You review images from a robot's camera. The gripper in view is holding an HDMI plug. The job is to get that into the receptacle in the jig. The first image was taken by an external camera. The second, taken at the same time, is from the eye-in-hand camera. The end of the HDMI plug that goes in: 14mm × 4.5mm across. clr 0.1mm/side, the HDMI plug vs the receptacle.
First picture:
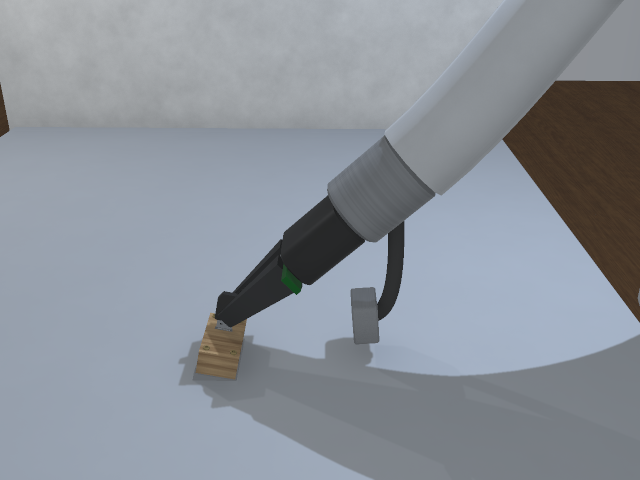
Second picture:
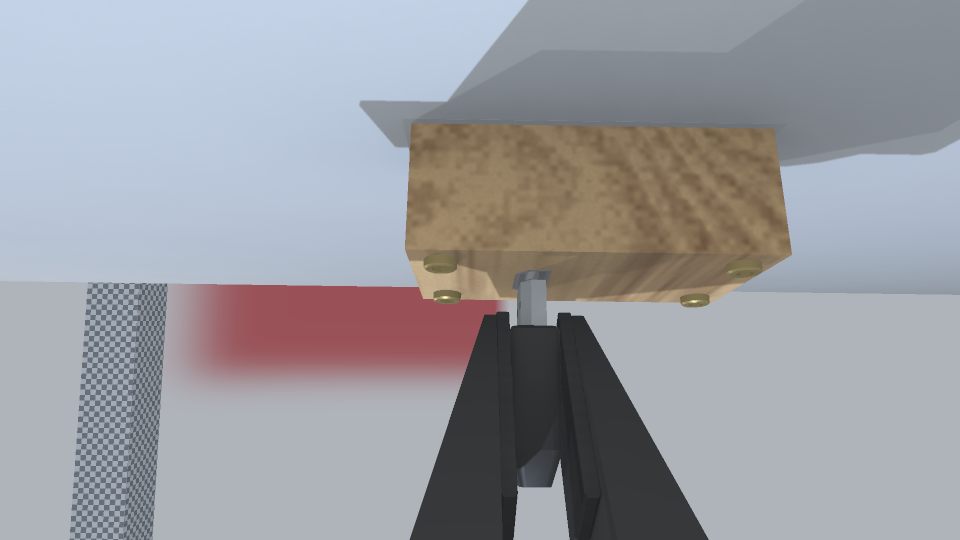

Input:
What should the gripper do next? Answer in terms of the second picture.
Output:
It's lined up and straight, so guide it straight in.
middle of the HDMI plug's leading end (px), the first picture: (224, 327)
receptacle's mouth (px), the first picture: (223, 328)
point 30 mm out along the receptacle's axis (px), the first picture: (228, 300)
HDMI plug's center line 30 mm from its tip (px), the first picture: (228, 299)
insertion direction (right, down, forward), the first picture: [-0.20, 0.88, 0.42]
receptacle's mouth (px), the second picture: (530, 281)
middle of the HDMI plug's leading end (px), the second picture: (530, 288)
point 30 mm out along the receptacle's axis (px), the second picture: (532, 443)
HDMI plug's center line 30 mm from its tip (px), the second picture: (532, 451)
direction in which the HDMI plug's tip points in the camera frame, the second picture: [0.01, -0.96, 0.28]
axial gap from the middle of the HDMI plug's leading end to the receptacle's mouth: 1.3 mm
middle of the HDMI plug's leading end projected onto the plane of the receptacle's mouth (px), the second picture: (530, 281)
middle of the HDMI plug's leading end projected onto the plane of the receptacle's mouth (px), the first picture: (223, 328)
